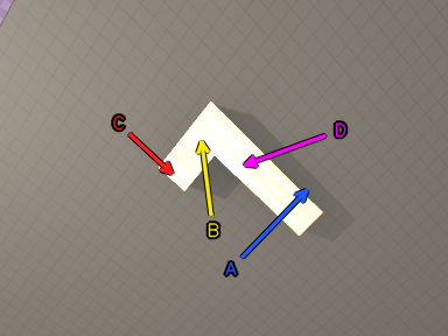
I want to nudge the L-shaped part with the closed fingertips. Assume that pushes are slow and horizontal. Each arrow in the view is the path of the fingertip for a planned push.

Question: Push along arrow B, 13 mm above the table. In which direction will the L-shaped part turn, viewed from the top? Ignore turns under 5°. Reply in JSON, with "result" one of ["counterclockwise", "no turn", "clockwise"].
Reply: {"result": "clockwise"}
